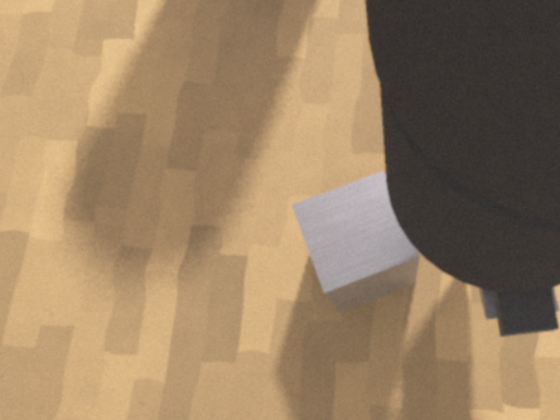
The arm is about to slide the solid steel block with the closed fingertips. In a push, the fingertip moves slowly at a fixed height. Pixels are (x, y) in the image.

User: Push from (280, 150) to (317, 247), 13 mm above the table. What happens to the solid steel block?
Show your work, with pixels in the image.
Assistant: In the image, it goes mostly down.
The center of mass is at (359, 247). Projected to the push's height, it's at (361, 253).
The push's line passes left of the center of mass.
Pushing down, left of the center of mass, turns it counterclockwise.
Answer: It slides, and turns counterclockwise by about 55° (seen from above).
